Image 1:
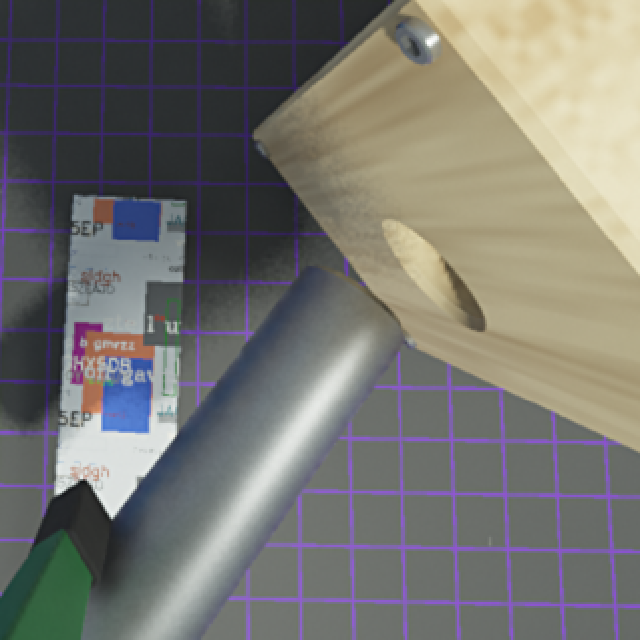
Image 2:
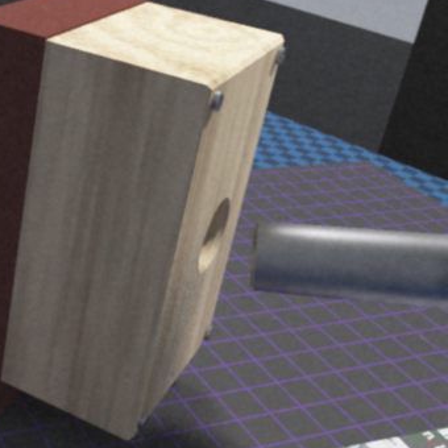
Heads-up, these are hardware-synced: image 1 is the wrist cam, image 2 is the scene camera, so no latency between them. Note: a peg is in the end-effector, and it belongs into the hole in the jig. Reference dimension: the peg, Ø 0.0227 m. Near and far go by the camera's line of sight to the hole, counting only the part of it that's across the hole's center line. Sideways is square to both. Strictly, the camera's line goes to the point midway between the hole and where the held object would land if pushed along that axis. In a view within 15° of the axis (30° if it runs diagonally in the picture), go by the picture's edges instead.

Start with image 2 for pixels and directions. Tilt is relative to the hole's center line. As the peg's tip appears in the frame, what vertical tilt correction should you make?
Tip tilted up

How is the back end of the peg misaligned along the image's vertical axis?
Tilted up

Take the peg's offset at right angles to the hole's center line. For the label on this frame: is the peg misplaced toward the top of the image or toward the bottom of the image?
Bottom

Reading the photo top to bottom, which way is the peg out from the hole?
Toward the bottom

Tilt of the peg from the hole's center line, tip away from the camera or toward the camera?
Toward

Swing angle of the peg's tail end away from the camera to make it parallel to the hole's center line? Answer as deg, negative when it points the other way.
-6

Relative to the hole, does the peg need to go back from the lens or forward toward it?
Back from the lens, 4.2 mm.

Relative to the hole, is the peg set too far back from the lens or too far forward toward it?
Too far forward toward the lens, 4.2 mm.
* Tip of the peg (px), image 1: (355, 300)
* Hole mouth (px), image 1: (430, 274)
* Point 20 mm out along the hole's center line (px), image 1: (349, 336)
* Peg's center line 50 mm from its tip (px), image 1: (194, 522)
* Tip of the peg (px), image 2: (252, 255)
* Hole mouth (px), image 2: (214, 235)
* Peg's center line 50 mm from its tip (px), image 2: (420, 269)
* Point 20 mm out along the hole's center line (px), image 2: (272, 255)
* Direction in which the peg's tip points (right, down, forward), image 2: [-0.95, -0.07, 0.30]
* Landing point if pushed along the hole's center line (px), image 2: (210, 240)
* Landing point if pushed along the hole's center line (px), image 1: (415, 254)

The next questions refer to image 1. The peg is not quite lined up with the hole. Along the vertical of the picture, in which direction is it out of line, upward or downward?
Upward

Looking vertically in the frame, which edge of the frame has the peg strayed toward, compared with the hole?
The top edge
